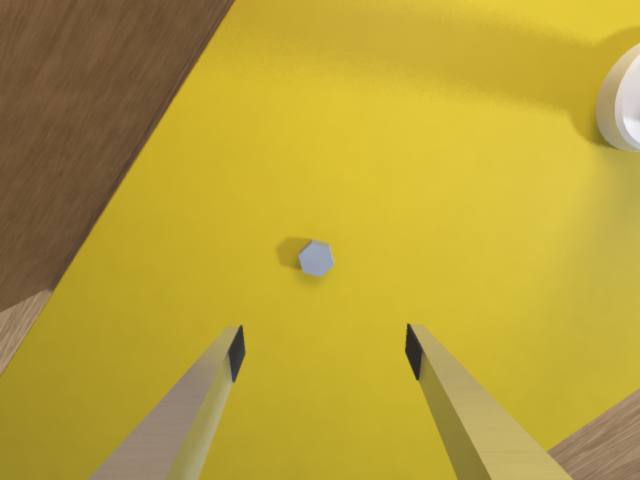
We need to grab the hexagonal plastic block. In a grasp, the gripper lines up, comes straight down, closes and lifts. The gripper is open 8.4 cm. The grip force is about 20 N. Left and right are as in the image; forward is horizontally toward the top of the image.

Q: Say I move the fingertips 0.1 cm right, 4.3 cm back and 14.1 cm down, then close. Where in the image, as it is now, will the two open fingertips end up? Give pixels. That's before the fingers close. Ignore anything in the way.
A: [283, 289] and [365, 288]

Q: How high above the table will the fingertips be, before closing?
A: 0.4 cm

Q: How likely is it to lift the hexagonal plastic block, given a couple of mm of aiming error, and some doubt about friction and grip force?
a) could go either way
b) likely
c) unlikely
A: c

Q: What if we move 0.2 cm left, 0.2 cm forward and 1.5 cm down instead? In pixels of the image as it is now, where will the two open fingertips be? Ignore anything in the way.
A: [247, 319] and [395, 318]
